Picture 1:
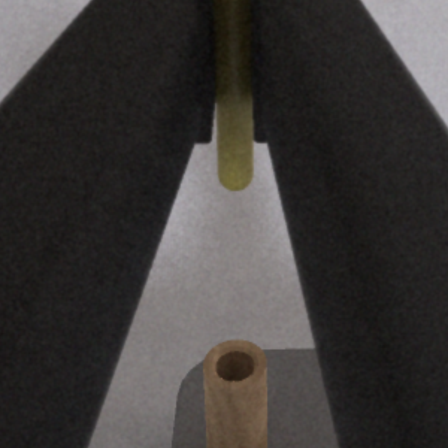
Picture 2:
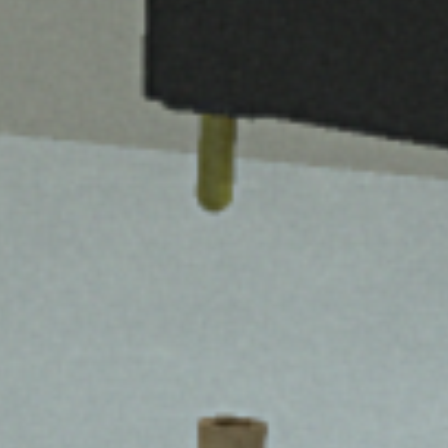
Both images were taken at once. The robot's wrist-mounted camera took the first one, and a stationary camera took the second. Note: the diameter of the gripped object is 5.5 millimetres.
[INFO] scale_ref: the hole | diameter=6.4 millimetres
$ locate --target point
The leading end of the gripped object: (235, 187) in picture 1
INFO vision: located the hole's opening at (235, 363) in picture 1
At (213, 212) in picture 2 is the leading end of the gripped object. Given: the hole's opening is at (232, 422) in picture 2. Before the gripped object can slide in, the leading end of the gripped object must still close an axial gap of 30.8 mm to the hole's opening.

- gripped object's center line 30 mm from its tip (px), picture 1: (232, 11)
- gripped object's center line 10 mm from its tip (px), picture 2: (217, 144)
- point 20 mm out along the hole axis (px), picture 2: (239, 289)
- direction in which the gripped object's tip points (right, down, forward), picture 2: [-0.05, 0.98, 0.21]
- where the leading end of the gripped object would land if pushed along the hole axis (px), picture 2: (203, 416)
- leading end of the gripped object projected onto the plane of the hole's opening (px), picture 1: (239, 337)

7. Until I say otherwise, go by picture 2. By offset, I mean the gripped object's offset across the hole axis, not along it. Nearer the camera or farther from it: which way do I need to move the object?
Nearer the camera.

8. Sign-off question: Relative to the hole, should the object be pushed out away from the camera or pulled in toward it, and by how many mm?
In toward the camera, 3.6 mm
